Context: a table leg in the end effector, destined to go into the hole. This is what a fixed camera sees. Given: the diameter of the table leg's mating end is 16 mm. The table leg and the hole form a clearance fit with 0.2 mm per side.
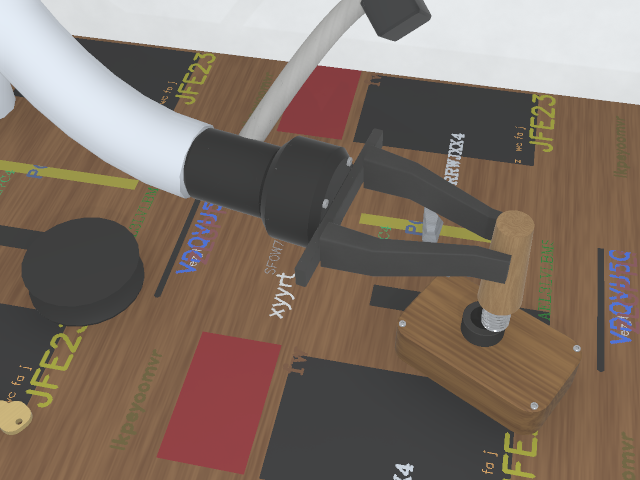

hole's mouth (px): (484, 317)
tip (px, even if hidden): (494, 321)
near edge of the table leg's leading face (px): (492, 331)
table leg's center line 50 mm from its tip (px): (506, 264)
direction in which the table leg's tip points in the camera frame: [0.03, 0.66, 0.75]
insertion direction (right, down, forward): [0.01, 0.66, 0.75]
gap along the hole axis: 0 mm
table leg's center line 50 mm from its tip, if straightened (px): (508, 264)
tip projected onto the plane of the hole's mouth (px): (494, 321)
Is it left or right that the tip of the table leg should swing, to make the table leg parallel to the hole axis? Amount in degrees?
left, 1 degree
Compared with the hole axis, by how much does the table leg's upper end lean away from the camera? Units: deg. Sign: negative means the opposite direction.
0
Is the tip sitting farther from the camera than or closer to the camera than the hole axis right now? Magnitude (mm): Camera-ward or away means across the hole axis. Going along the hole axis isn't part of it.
closer, 1 mm
